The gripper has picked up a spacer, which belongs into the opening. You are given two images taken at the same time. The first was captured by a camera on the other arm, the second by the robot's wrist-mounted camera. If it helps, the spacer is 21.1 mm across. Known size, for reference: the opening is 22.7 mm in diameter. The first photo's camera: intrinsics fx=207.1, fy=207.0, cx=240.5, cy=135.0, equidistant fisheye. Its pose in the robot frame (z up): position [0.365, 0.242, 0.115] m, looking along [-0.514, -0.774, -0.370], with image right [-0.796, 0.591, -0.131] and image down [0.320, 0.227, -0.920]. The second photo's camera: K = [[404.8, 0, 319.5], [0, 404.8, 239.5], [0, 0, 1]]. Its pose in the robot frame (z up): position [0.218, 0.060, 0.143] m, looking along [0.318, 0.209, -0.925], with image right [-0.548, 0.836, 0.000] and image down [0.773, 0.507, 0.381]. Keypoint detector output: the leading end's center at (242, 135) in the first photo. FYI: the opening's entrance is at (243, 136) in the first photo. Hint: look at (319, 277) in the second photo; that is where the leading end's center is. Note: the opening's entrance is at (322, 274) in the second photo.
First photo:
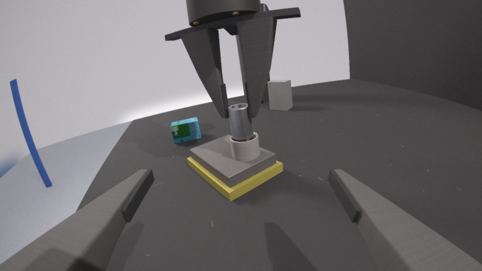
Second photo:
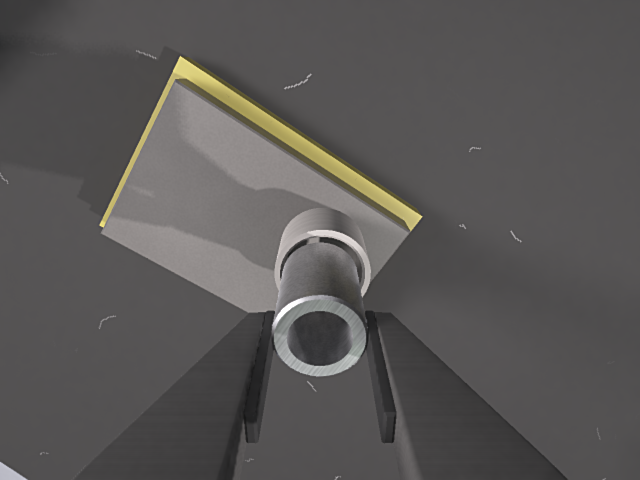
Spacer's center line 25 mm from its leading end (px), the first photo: (239, 110)
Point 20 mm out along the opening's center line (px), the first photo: (241, 116)
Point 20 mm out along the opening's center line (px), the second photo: (323, 313)
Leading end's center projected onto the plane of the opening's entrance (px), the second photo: (319, 274)
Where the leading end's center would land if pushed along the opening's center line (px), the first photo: (243, 136)
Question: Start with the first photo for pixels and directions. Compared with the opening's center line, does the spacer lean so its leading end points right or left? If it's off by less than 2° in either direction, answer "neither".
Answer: neither
